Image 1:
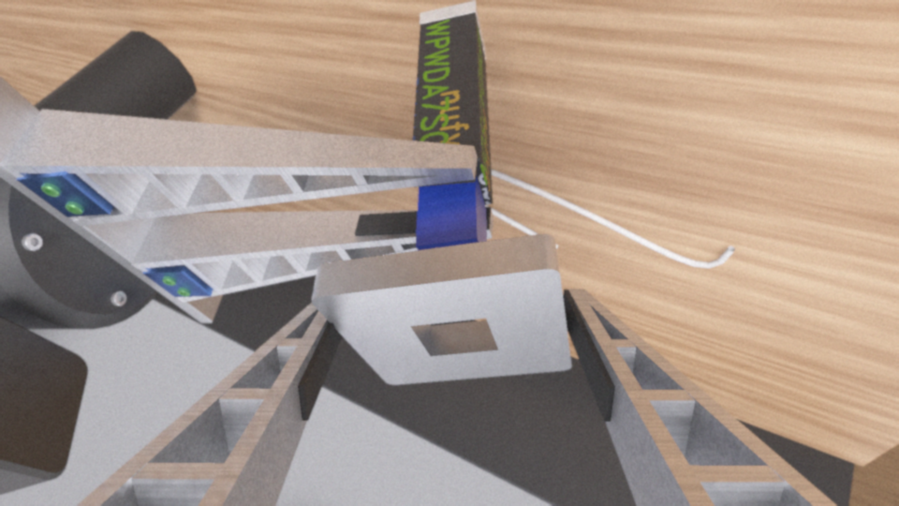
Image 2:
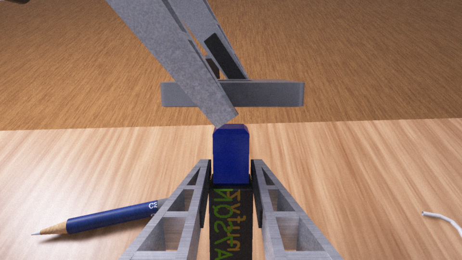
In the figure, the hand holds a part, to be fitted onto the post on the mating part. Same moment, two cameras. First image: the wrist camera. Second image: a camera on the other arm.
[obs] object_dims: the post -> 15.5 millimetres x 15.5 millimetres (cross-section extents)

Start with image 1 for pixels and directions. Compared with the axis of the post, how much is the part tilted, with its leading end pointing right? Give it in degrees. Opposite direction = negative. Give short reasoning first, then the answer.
Leading end at (456, 306)
10 mm back along its center line: (456, 344)
If it were straight, that would be at (456, 344)
The difference has a component of 0.1 px right
At about 4.31 px/mm, that's 0.1 / 4.31 = 0.0 mm
Its tail end leans asin(0.0 / 10) = 0° that way
Answer: 0
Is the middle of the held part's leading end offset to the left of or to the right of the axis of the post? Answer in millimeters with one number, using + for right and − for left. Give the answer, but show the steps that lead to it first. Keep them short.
Leading end at (456, 306), post at (453, 265)
Gap along the axis ≈ 11.6 mm
Pushed straight on, it lands at (456, 266)
Its miss has a component of 3.0 px right
Scale that way ≈ 3.92 px/mm
Offset = 3.0 / 3.92 = 0.8 mm
Answer: 0.8
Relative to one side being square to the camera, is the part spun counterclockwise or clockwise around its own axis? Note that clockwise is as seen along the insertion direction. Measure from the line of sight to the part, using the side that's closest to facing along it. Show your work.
Across its leading end, its midline runs from (358, 317) to (562, 294)
Square to the camera, that would run from (351, 306) to (561, 306)
So it's rolled about 13° counterclockwise
Answer: Counterclockwise
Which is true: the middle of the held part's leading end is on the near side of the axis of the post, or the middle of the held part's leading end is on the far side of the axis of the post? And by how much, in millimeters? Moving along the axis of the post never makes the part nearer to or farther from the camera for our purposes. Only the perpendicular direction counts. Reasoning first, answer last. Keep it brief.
Image 1: leading end at (456, 306), post at (453, 265)
Image 2: leading end at (232, 100), post at (230, 126)
Let g be the gap along the axis, d the offset away from image 1's camera, and s the offset to the right in image 1
s ≈ 0.8 mm
In image 1 it looks 9.9 mm out along the axis: 0.84 g + 0.55 d = 9.9
In image 2 it looks 0.5 mm across the axis (right is positive): 0.97 d + 0.23 s = 0.5
Solving: g = 11.6 mm, d = 0.3 mm
Answer: 0.3 mm to the far side
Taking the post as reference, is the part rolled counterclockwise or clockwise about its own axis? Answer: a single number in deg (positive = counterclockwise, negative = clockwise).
0
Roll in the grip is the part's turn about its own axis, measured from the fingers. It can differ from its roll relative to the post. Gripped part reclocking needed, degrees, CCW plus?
-13°
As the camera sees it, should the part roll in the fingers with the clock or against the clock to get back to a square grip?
with the clock
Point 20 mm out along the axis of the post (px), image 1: (452, 337)
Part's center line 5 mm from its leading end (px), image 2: (232, 88)
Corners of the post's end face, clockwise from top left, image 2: (218, 123), (243, 123), (244, 128), (217, 128)
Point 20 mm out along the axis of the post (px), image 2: (230, 80)
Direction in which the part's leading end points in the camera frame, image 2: [0.00, 0.98, 0.21]
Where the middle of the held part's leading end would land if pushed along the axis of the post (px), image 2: (232, 125)
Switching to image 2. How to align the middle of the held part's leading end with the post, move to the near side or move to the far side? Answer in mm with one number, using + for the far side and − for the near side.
-0.7
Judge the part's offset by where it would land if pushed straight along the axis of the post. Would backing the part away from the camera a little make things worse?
Yes
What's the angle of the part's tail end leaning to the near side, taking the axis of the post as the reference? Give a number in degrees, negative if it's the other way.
0
